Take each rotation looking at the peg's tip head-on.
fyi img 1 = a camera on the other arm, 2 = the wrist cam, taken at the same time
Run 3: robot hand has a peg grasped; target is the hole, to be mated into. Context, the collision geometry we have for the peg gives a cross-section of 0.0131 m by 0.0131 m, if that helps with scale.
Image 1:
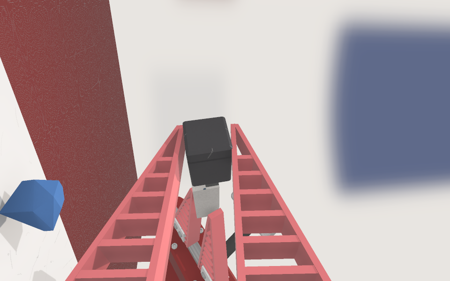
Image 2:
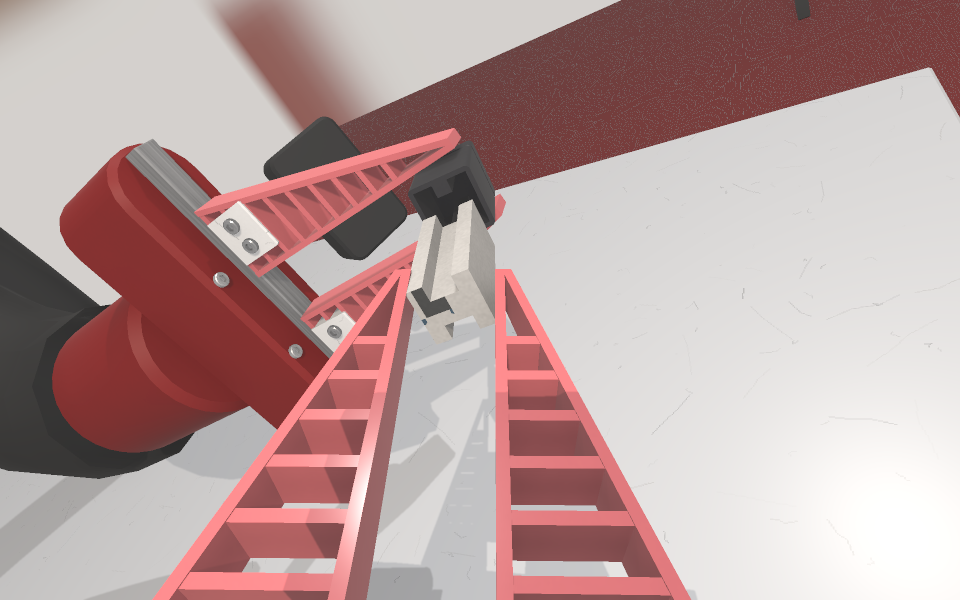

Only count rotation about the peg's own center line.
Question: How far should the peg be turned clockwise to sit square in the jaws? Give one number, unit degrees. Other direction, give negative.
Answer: -23.5
